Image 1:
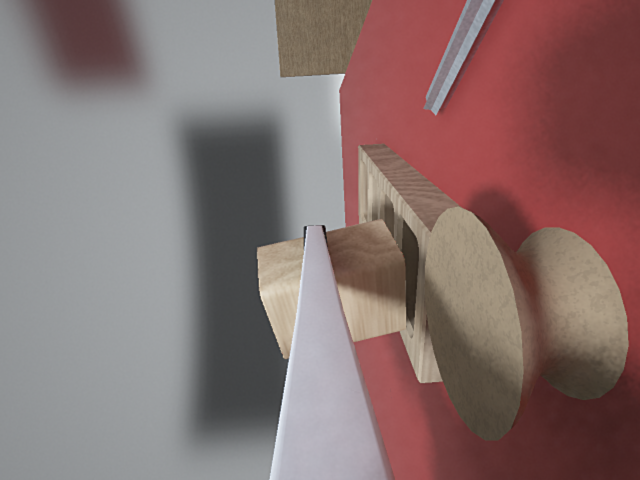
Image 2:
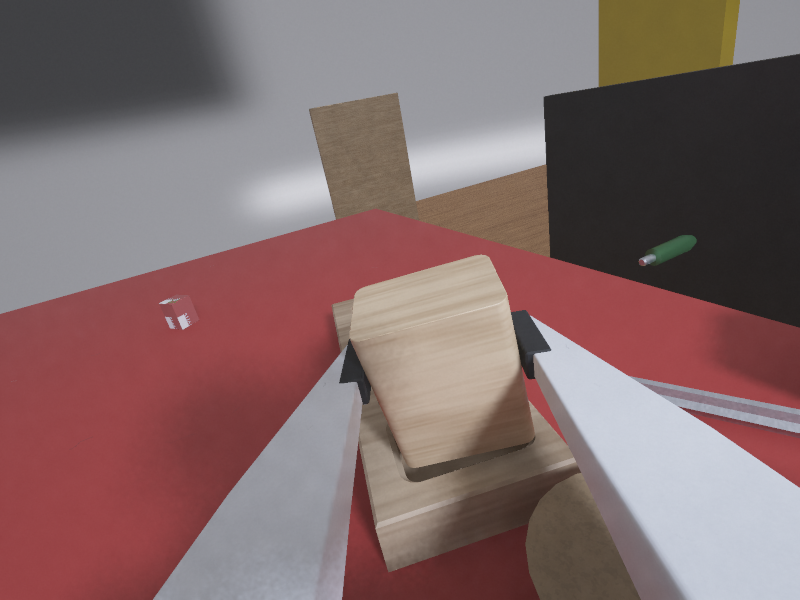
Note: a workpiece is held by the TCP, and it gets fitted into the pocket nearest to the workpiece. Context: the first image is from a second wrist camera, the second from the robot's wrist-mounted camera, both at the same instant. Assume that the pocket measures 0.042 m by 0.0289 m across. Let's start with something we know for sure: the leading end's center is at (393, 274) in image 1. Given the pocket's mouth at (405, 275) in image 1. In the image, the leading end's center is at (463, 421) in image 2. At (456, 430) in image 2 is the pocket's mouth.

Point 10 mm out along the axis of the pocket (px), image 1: (381, 276)
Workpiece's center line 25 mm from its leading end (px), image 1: (334, 288)
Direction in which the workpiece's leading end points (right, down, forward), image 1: [0.97, -0.23, 0.04]
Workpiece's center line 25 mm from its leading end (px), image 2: (445, 365)
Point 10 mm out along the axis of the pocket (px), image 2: (452, 407)
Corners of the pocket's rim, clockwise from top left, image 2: (389, 422), (495, 390), (533, 440), (407, 480)
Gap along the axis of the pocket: 6 mm
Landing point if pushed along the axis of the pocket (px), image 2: (465, 433)
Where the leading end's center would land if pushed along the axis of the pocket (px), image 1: (407, 273)
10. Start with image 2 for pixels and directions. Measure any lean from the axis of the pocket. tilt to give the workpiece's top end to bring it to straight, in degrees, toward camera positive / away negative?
-7.2°
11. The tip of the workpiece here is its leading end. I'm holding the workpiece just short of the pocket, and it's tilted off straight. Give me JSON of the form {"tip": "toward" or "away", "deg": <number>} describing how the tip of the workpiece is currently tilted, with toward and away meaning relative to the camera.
{"tip": "away", "deg": 7.2}
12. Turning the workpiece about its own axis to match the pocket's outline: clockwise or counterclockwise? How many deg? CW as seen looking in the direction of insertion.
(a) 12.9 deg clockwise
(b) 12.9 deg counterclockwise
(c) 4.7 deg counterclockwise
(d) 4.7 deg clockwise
b
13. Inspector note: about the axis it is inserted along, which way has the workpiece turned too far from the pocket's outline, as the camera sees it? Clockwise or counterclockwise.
clockwise
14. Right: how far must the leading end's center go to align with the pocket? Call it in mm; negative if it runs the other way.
-3
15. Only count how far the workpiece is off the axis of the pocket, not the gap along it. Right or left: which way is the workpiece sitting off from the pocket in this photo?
right
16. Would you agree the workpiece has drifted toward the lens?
Yes
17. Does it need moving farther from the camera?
Yes.
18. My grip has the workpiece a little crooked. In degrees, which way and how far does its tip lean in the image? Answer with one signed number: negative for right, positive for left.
-6.4°
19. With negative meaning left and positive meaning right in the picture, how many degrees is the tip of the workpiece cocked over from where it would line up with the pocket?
6.4°
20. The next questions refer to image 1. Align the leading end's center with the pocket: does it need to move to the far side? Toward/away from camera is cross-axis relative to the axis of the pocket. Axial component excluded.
Yes
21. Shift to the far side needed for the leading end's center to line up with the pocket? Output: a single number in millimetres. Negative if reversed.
4
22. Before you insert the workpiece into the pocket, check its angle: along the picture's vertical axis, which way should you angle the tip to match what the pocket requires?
Down
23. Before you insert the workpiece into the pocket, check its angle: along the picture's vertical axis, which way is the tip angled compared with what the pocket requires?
Up
